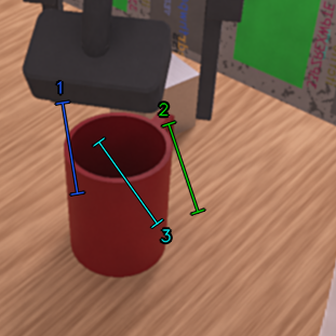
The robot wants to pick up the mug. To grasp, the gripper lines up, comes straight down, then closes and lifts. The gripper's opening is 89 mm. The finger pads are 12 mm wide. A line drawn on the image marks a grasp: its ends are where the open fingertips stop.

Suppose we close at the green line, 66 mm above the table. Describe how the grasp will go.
A finger hits the mug on the way in.
